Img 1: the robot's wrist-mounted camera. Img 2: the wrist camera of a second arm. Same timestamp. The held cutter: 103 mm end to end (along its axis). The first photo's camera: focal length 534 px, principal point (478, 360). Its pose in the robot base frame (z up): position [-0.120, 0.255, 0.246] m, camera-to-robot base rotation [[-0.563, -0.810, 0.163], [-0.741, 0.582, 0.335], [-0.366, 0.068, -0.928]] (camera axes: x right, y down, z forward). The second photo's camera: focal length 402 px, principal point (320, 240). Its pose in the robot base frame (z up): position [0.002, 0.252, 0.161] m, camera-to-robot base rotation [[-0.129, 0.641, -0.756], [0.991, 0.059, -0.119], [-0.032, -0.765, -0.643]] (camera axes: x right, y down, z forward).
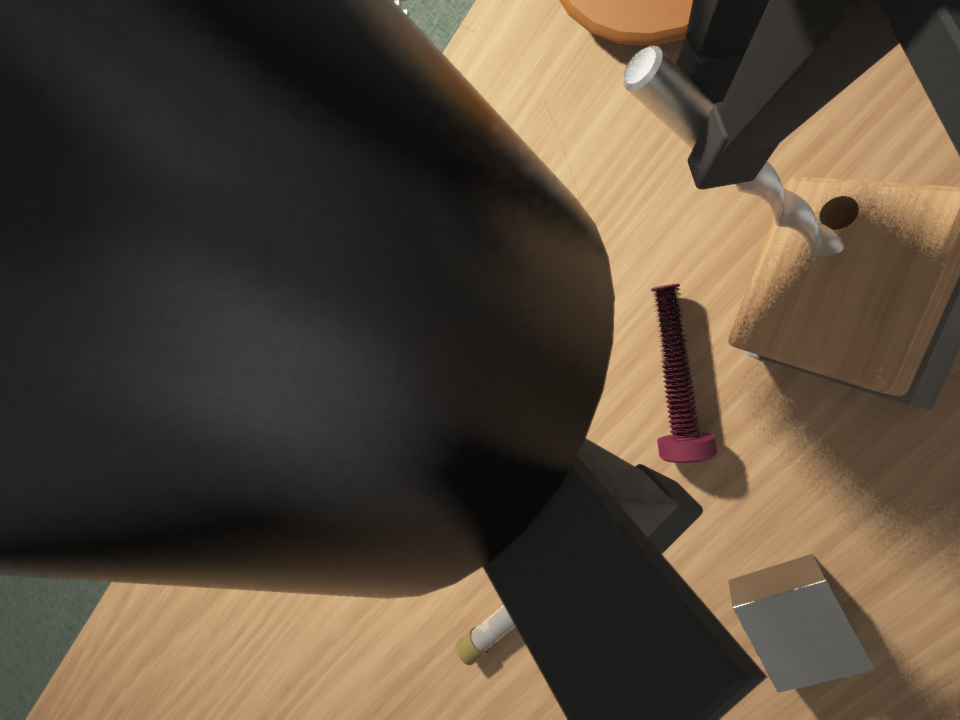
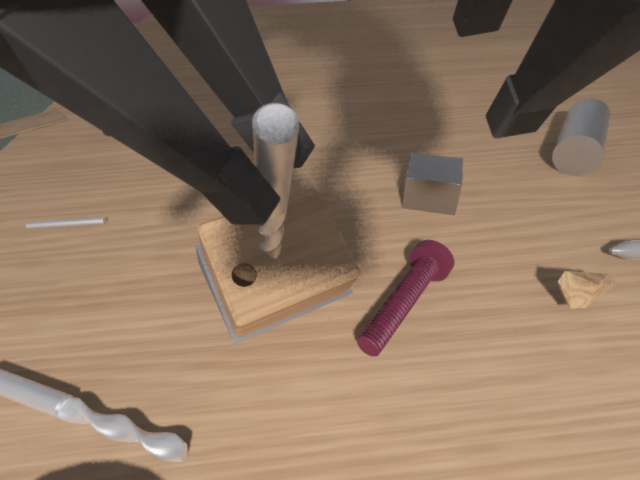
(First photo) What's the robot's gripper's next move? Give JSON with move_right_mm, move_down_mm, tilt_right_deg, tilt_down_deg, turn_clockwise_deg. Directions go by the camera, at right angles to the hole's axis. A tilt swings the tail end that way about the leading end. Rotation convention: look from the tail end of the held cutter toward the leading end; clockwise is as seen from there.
{"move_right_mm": 2.0, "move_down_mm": -14.0, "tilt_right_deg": 3, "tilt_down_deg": 9, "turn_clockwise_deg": 0}
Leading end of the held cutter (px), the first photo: (828, 249)
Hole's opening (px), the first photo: (838, 213)
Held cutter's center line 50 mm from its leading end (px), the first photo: (757, 180)
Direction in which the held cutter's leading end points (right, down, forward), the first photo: [0.76, 0.24, 0.60]
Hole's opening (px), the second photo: (244, 274)
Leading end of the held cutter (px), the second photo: (270, 250)
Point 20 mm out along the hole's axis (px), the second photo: (245, 258)
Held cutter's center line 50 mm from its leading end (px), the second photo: (272, 212)
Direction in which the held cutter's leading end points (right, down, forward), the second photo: [-0.13, 0.27, 0.95]
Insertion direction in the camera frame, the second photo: [-0.19, 0.41, 0.89]
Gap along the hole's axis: 8 mm
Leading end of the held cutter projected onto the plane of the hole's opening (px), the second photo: (268, 256)
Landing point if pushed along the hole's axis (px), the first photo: (835, 255)
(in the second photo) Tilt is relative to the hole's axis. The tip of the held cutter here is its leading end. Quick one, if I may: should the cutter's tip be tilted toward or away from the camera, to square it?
Toward
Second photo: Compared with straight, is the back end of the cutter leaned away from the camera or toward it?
Toward the camera
